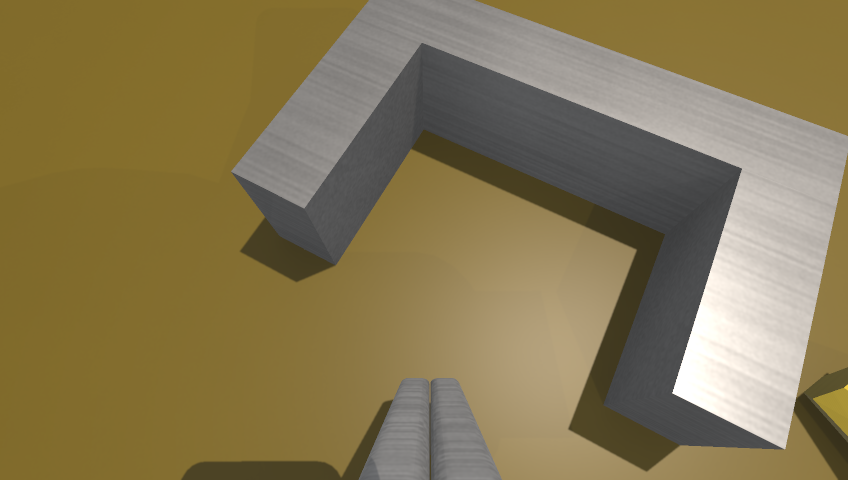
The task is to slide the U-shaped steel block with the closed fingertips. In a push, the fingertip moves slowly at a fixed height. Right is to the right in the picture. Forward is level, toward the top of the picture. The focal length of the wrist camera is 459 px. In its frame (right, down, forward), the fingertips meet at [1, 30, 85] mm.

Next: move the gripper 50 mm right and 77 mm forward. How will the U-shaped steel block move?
It slides, and turns counterclockwise by about 20° (seen from above).
